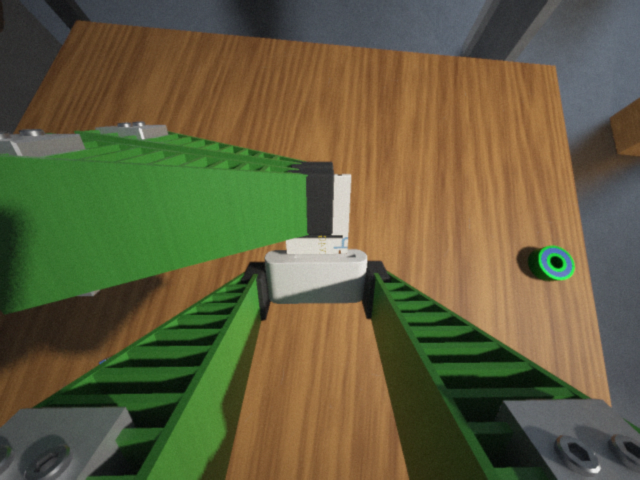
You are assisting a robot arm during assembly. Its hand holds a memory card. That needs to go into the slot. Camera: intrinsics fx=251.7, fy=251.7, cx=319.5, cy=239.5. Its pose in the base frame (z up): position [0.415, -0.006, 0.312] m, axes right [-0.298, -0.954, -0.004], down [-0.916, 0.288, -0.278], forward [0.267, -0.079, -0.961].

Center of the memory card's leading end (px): x=317, y=252
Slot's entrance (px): x=325, y=255
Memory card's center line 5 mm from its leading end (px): x=316, y=242
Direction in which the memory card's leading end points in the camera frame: [0.02, 0.83, 0.55]
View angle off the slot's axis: 59 degrees
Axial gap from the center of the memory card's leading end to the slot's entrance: 1 mm
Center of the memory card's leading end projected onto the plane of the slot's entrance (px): x=317, y=255
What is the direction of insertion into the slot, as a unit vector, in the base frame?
[-0.69, 0.22, -0.69]
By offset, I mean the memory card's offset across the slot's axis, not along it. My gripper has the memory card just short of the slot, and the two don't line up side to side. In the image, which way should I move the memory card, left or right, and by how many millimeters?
Right, 3 mm
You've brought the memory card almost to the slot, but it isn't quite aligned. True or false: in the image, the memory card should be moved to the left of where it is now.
False
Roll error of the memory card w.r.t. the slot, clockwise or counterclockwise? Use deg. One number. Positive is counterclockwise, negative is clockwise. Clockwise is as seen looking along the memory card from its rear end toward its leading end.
-2
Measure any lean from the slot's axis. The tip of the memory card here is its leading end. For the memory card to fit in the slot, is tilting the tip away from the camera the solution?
No
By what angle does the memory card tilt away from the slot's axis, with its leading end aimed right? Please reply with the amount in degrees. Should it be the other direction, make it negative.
1
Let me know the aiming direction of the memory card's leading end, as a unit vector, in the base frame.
[-0.62, 0.18, -0.76]
